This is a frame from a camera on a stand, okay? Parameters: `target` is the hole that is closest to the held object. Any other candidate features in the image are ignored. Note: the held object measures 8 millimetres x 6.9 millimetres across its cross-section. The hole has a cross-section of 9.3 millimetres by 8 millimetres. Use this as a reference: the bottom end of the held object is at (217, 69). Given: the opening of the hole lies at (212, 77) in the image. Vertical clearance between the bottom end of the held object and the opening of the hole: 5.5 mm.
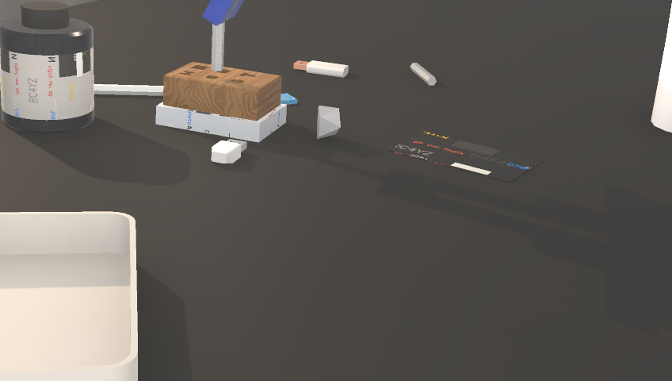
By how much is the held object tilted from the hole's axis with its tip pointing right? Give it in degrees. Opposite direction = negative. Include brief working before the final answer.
Tip at (217, 69)
20 mm back along its center line: (218, 39)
If it were straight, that would be at (218, 39)
The difference has a component of 0.0 px right
At about 1.55 px/mm, that's 0.0 / 1.55 = 0.0 mm
Its tail end leans asin(0.0 / 20) = 0° that way
Answer: 0
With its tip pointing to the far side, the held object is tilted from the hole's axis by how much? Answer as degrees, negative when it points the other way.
0
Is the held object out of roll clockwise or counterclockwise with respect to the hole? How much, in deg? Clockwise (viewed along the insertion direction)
Can't tell exactly from this view: somewhere between 2° clockwise and 37° counterclockwise. I'd look again from closer, or from another side.
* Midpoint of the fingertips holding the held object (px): (218, 17)
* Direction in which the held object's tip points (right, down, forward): [-0.08, 0.93, 0.36]
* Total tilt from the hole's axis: 0°
